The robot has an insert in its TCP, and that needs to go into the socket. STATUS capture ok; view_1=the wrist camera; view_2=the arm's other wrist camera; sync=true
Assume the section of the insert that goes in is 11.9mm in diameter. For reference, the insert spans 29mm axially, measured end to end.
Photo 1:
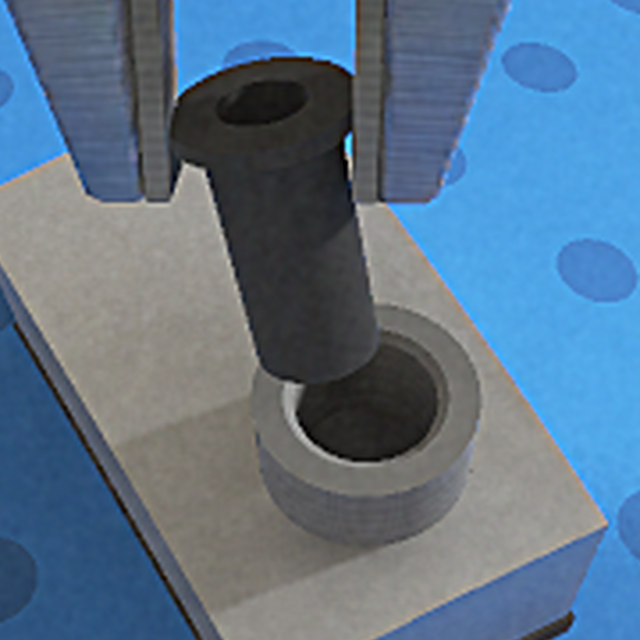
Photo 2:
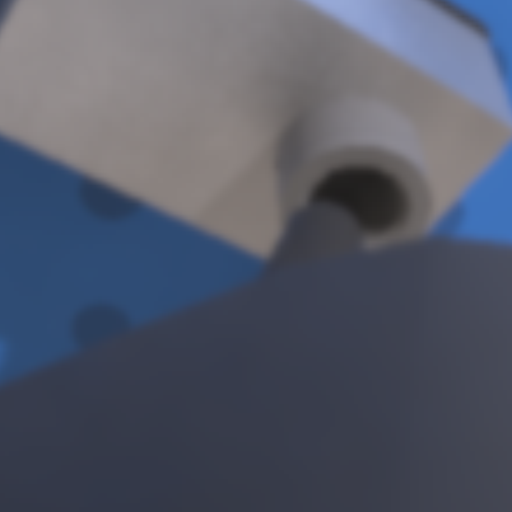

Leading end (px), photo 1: [317, 343]
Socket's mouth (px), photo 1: [366, 395]
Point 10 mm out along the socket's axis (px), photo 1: [366, 346]
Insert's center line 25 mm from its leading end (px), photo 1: [269, 136]
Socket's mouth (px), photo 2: [355, 210]
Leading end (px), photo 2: [323, 240]
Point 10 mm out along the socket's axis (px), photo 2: [362, 253]
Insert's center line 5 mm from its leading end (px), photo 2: [316, 255]
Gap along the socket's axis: 6.7 mm
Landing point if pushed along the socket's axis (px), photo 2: [320, 211]
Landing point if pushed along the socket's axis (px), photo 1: [319, 376]
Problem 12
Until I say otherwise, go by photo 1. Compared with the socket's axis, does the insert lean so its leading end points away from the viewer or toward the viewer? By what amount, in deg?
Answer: Toward, 18°
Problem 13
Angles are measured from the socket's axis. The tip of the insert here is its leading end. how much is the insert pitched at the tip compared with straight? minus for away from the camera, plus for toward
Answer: +18°
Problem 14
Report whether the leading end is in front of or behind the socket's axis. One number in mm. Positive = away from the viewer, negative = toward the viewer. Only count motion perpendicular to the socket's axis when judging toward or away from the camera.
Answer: 2.5
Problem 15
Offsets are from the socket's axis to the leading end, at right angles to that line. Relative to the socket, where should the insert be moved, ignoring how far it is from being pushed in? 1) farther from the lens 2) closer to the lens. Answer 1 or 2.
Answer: 2
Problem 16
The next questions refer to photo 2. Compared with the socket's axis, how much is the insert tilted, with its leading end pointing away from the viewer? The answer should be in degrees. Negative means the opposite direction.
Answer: 14
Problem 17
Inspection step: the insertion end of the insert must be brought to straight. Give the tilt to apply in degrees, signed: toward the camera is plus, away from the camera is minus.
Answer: 14°
